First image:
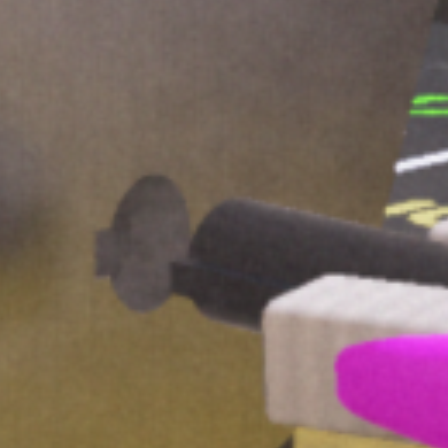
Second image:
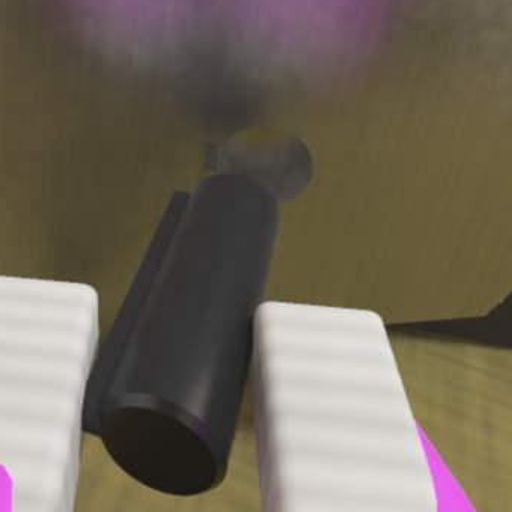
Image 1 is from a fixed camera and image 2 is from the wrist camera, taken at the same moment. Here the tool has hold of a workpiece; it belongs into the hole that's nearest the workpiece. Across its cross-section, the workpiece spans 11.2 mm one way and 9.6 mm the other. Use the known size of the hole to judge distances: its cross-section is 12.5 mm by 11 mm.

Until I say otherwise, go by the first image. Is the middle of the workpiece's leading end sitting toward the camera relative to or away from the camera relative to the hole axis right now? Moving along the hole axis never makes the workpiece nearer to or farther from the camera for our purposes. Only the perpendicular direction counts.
toward
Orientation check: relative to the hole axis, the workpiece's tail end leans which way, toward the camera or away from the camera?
toward
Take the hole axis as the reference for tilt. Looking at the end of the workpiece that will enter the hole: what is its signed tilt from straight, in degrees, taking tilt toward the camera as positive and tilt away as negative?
-10.1°
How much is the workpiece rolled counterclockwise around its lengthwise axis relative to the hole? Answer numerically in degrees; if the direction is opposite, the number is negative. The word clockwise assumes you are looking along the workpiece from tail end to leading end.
5.5
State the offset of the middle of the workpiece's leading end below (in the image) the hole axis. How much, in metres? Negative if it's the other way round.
0.0003
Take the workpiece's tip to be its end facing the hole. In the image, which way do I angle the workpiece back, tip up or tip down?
Tip down
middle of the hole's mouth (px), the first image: (149, 243)
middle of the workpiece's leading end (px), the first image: (226, 259)
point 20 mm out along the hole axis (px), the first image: (365, 274)
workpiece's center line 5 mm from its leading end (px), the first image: (273, 270)
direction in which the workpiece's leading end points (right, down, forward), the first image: [-0.67, -0.22, 0.71]
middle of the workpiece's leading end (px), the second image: (234, 209)
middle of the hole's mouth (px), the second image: (264, 166)
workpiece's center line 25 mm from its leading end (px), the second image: (171, 407)
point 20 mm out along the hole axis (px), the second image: (273, 288)
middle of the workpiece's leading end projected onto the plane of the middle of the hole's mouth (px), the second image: (234, 158)
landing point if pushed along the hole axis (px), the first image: (122, 244)
